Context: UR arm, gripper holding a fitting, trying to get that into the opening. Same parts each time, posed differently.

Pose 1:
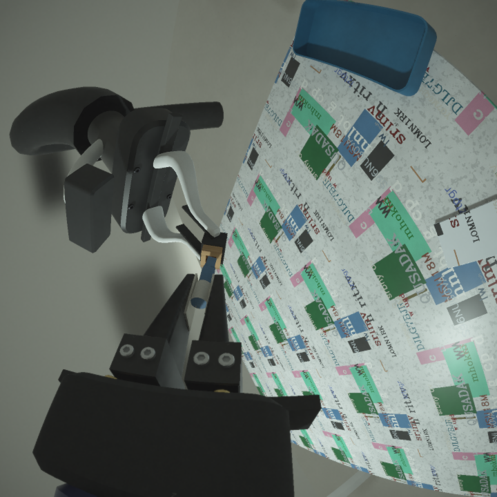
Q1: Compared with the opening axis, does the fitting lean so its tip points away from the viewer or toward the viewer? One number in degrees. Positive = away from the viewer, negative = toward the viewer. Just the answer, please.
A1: 0
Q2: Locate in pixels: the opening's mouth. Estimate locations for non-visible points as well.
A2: (210, 260)
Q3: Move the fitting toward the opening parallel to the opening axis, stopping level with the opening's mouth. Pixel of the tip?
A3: (212, 258)
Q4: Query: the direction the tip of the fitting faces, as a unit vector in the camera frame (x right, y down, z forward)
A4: [0.05, -0.53, 0.85]

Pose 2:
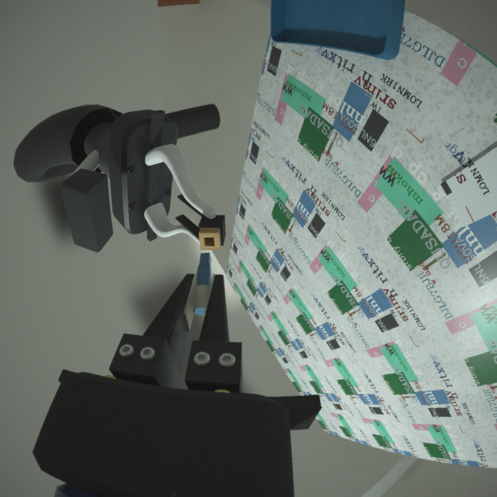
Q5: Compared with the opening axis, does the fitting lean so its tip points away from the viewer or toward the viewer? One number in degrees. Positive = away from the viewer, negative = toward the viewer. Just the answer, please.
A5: -13
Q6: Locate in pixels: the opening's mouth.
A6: (209, 241)
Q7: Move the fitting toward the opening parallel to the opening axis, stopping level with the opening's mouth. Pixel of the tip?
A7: (208, 247)
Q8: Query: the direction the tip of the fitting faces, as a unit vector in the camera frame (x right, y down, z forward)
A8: [-0.05, -0.73, 0.68]

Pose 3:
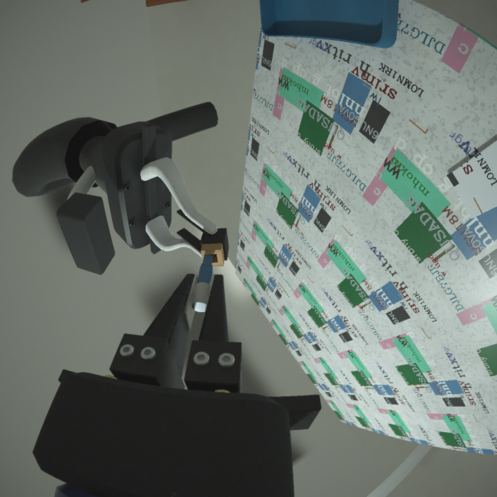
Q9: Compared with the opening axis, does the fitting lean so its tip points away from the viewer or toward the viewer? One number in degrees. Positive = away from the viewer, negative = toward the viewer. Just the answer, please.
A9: -4
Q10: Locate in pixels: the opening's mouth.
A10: (212, 258)
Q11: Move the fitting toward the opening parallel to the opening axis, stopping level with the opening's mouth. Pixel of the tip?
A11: (208, 257)
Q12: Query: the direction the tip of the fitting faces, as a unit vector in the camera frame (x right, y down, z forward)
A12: [-0.01, -0.63, 0.78]

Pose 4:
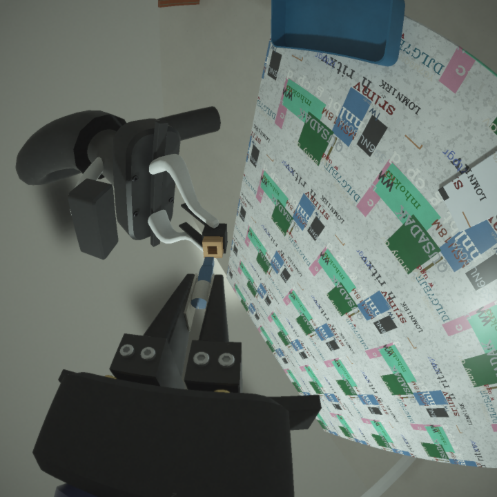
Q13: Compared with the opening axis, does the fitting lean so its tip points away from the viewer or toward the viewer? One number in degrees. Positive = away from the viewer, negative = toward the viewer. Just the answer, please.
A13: 0
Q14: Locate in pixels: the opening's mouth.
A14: (212, 250)
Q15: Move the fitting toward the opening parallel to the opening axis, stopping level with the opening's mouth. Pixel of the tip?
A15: (212, 250)
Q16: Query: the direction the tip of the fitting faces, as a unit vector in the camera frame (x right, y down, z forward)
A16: [0.01, -0.54, 0.84]
